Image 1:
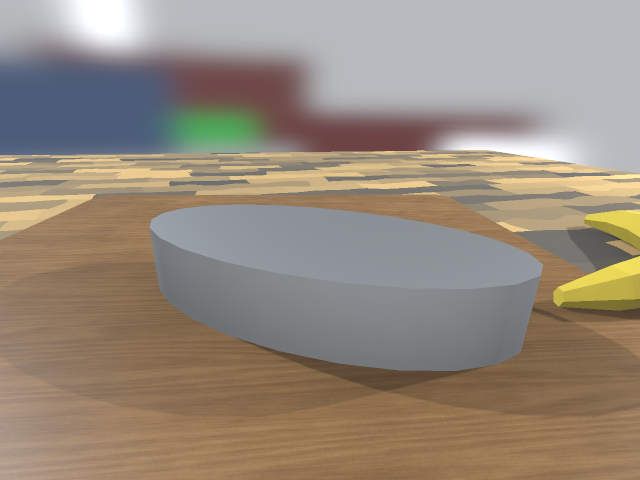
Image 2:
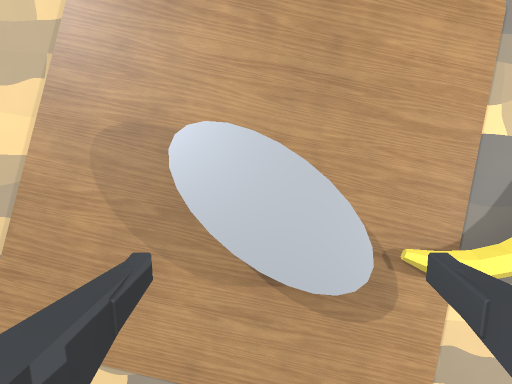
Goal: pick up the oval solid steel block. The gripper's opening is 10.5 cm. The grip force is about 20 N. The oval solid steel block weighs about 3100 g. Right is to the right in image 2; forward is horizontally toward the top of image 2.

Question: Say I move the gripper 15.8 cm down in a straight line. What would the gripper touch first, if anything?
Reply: The oval solid steel block
